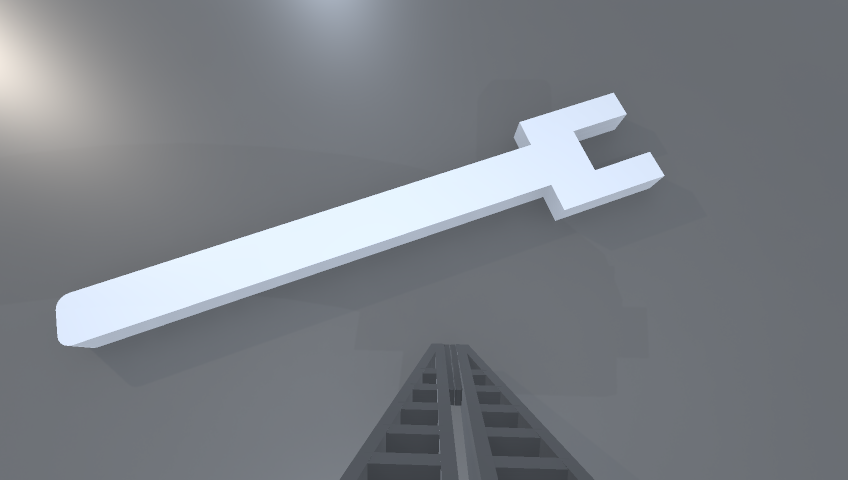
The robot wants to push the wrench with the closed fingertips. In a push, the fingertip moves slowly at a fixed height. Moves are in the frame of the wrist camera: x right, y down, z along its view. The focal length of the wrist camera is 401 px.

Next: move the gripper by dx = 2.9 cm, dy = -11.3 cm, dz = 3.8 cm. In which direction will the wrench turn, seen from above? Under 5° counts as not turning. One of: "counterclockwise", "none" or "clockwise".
counterclockwise

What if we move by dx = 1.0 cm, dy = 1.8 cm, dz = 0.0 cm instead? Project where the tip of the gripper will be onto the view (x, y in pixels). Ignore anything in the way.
(477, 399)
